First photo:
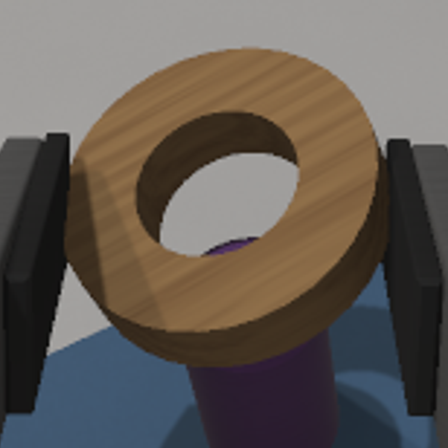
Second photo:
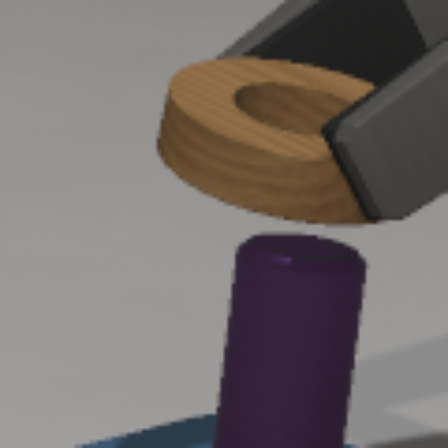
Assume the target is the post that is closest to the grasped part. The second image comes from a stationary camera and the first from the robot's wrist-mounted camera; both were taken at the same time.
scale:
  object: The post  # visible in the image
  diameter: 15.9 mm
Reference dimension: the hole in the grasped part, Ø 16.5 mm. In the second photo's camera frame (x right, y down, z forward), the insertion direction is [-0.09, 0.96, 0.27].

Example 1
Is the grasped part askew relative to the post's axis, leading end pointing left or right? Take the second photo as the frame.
Left

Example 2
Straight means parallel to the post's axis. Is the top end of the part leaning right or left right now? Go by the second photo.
Right

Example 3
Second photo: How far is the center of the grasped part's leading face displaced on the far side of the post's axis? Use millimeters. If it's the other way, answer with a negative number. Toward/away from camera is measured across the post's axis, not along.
-1.6

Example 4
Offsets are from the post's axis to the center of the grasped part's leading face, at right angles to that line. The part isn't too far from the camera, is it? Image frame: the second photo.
No, it isn't.

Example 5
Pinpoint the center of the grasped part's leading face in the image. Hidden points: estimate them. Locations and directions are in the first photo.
[238, 222]

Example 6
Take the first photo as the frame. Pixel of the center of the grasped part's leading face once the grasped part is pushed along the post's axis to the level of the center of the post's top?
[248, 268]

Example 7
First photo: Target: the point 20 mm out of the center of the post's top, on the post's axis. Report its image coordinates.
[226, 195]

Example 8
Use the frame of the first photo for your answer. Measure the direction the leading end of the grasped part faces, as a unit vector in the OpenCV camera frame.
[0.22, 0.61, 0.76]

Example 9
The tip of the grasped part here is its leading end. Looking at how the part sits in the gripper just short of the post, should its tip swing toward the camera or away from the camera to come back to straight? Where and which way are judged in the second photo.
Its tip should swing 9° toward the camera.

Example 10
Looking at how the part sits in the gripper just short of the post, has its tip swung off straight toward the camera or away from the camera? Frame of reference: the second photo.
Its tip has swung 9° away from the camera.

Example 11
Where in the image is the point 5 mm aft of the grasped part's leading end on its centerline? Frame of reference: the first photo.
[224, 196]

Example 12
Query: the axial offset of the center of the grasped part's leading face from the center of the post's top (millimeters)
9.5 mm

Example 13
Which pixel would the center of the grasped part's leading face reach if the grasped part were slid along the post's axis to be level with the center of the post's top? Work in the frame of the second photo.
[278, 247]

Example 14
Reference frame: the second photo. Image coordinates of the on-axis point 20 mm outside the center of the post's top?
[323, 84]

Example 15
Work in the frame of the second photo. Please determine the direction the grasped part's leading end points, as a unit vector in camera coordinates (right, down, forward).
[-0.16, 0.89, 0.42]

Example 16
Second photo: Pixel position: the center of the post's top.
[303, 246]

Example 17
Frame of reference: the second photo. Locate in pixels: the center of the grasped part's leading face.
[287, 170]

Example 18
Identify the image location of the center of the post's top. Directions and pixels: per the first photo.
[247, 297]

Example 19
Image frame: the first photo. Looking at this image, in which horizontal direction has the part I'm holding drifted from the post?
To the right.

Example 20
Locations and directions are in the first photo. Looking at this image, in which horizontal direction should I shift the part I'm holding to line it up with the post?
To the left.
